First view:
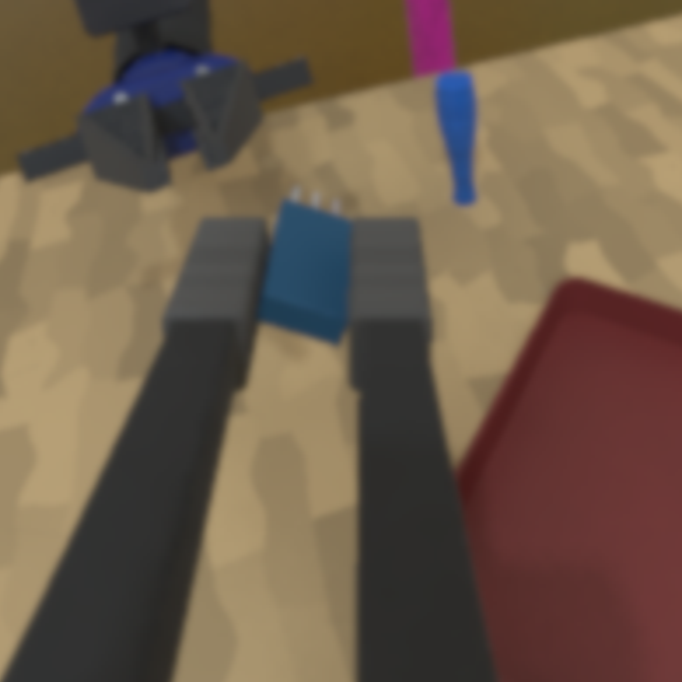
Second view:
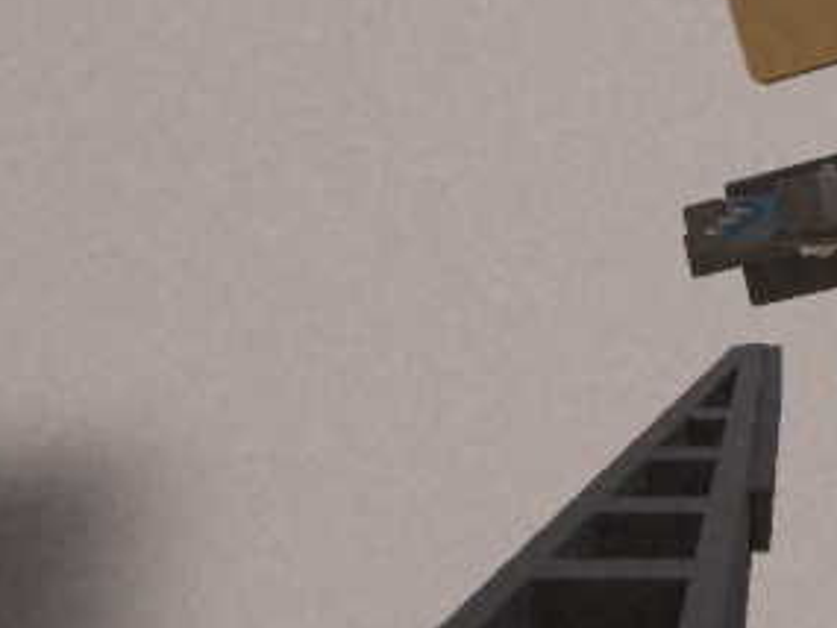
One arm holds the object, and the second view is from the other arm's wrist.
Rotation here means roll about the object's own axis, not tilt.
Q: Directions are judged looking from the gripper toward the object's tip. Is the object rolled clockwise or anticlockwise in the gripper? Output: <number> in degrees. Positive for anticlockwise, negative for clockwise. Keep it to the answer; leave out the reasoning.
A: -20
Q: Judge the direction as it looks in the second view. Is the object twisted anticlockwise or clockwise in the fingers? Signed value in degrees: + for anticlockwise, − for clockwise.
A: +20
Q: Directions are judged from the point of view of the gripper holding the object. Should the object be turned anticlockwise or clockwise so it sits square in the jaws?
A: anticlockwise
